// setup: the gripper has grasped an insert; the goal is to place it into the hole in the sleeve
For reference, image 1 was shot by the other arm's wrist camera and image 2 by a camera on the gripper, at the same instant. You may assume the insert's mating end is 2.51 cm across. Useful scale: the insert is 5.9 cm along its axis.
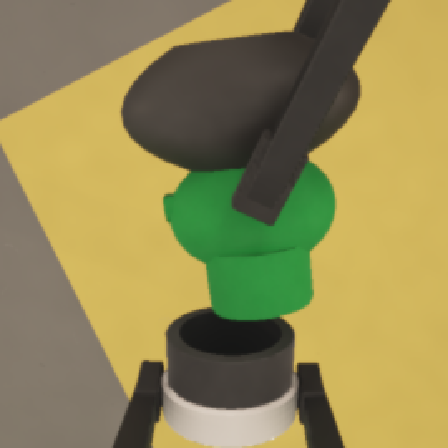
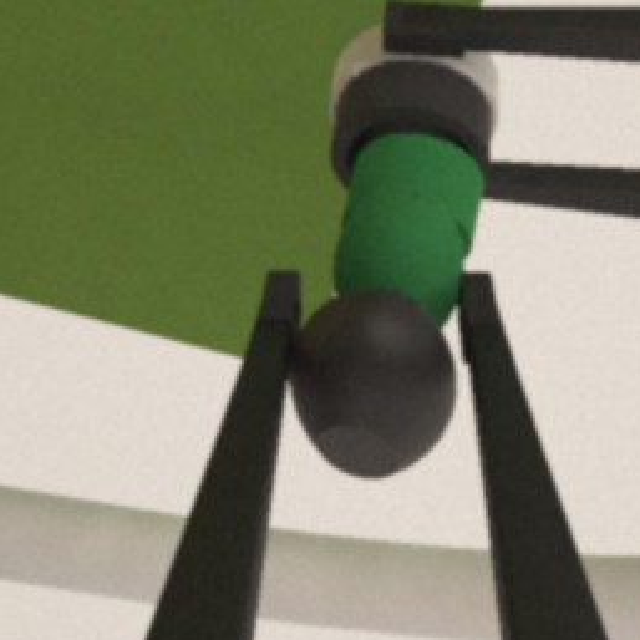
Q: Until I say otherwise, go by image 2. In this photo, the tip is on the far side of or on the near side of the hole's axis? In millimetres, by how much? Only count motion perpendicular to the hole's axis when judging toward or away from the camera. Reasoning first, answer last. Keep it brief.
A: Image 2: tip at (420, 171), hole at (409, 164)
Image 1: tip at (262, 303), hole at (230, 331)
Let g be the gap along the axis, d the offset away from image 2's camera, and s the offset to the right in image 2
s ≈ 2.3 mm
In image 2 it looks 1.3 mm out along the axis: 0.74 g + 0.68 d = 1.3
In image 1 it looks 7.7 mm across the axis (right is positive): -1.0 d - 0.04 s = 7.7
Solving: g = 8.9 mm, d = -7.8 mm
Answer: Near side, 7.8 mm
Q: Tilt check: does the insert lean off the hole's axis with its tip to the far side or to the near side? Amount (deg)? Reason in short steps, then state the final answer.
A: Tip at (420, 171)
50 mm back along its center line: (369, 407)
If it were straight, that would be at (401, 393)
The difference has a component of 20.4 px to the far side
At about 2.94 px/mm, that's 20.4 / 2.94 = 6.9 mm
Its back end leans asin(6.9 / 50) = 8° that way, so its tip points to the near side
Answer: Near side, 8°
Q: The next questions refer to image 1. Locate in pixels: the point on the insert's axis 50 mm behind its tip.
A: (238, 83)
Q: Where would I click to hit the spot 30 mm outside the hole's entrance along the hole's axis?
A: (231, 215)
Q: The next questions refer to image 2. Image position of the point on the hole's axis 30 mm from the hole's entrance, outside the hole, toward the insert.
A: (398, 281)
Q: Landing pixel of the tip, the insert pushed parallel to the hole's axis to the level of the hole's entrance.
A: (423, 138)
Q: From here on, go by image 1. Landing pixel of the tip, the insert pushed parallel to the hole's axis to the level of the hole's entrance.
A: (261, 336)
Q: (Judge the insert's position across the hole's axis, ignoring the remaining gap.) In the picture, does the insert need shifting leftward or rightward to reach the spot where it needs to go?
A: It needs shifting leftward.
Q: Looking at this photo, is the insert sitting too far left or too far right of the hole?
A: It's sitting too far right.
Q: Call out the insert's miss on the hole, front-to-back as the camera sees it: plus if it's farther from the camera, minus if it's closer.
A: -2.4 mm
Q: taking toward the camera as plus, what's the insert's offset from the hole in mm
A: +2.4 mm
